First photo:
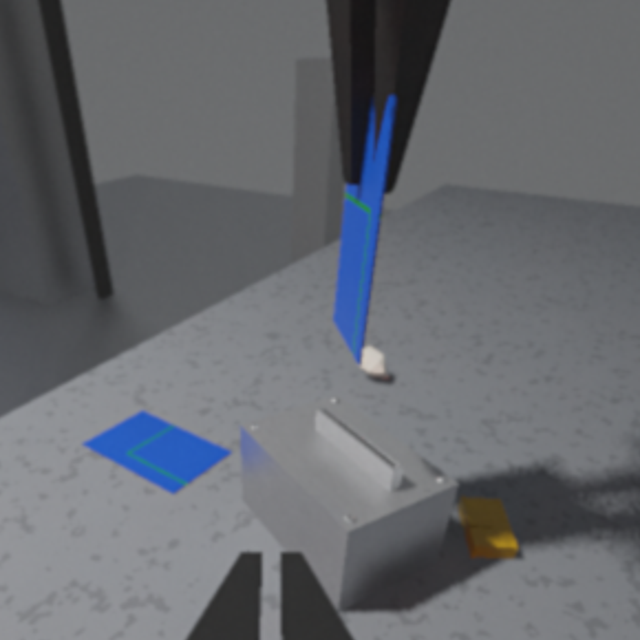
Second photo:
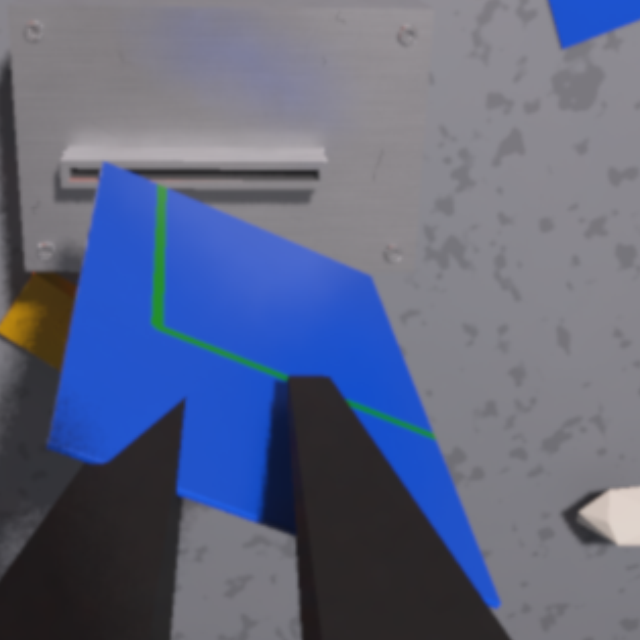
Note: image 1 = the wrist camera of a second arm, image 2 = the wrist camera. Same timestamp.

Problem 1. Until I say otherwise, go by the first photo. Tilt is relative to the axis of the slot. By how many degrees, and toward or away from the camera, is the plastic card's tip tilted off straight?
4.2 degrees, toward the camera.

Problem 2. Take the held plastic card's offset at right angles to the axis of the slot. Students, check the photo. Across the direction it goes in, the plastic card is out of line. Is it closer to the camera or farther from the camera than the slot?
Farther

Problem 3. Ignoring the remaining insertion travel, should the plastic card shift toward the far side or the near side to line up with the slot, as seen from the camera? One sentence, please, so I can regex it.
It should shift toward the near side.

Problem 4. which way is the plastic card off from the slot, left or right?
left

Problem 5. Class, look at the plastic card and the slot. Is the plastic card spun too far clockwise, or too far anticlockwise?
clockwise

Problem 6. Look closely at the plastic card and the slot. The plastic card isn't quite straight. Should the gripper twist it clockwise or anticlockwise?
anticlockwise

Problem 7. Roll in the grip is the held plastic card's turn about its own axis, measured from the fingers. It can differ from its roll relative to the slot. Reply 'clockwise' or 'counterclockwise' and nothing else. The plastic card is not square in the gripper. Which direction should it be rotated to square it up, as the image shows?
counterclockwise
